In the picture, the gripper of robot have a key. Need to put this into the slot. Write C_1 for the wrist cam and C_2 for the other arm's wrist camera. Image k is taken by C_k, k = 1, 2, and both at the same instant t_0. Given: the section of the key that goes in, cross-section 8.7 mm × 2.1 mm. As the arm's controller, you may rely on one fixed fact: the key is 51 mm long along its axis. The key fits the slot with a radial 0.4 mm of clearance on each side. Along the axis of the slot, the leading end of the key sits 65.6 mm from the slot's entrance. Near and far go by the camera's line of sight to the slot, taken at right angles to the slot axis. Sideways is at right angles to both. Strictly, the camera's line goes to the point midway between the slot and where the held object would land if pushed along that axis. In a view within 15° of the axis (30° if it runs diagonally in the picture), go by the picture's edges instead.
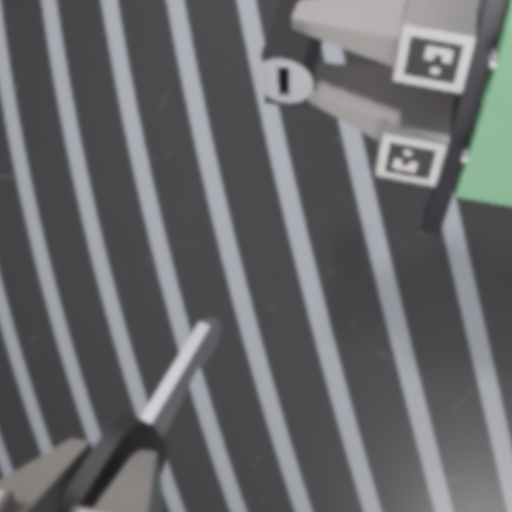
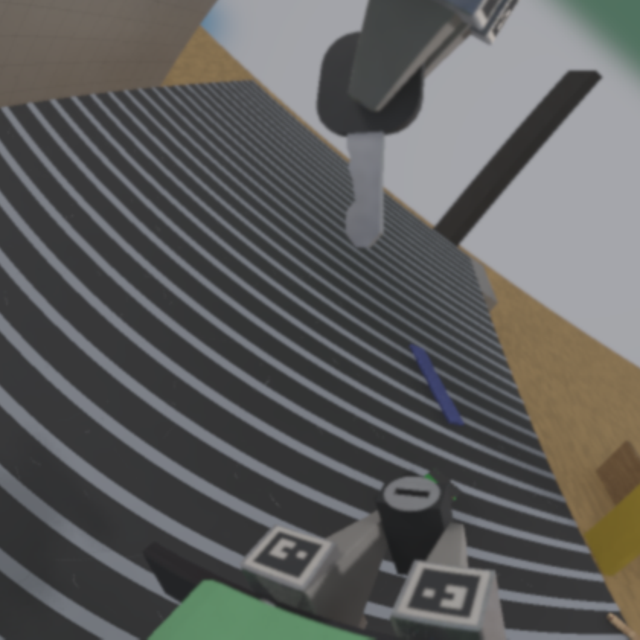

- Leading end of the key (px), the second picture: (363, 247)
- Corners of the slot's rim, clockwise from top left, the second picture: (396, 487), (430, 491), (428, 498), (393, 494)
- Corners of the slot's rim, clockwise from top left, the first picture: (277, 66), (289, 67), (290, 95), (278, 94)
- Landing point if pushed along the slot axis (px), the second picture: (397, 491)
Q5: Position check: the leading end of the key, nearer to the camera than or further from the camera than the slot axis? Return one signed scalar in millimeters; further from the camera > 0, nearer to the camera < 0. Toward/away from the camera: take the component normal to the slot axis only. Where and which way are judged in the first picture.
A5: 4
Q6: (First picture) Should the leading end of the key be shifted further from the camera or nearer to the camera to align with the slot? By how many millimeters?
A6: Nearer, 4 mm
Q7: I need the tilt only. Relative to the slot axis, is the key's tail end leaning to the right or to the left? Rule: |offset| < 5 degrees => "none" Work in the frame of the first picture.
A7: Left
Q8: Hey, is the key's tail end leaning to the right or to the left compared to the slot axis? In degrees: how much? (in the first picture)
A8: Left, 13 degrees
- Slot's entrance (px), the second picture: (411, 493)
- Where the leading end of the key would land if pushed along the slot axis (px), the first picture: (284, 92)
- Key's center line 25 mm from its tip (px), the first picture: (152, 427)
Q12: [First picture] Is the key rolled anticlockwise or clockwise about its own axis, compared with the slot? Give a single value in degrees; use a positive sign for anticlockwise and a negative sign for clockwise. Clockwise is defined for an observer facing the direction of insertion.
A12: 2
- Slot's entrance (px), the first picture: (283, 81)
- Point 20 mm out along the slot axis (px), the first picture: (265, 140)
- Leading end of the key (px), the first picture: (216, 321)
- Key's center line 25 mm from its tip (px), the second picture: (365, 135)
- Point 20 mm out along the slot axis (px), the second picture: (399, 431)
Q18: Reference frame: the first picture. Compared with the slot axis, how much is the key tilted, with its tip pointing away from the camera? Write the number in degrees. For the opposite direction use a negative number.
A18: -6
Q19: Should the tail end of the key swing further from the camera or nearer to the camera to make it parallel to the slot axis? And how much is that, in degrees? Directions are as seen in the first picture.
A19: Nearer, 6 degrees
